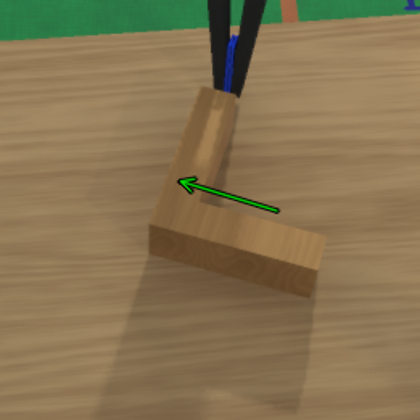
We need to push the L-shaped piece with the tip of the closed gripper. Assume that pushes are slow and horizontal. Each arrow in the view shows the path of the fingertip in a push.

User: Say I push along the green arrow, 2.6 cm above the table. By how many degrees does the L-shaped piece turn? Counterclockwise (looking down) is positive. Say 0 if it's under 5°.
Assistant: 0

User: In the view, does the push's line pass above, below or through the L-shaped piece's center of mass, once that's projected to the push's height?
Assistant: Through it

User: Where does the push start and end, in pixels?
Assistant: From [277, 210] to [180, 181]
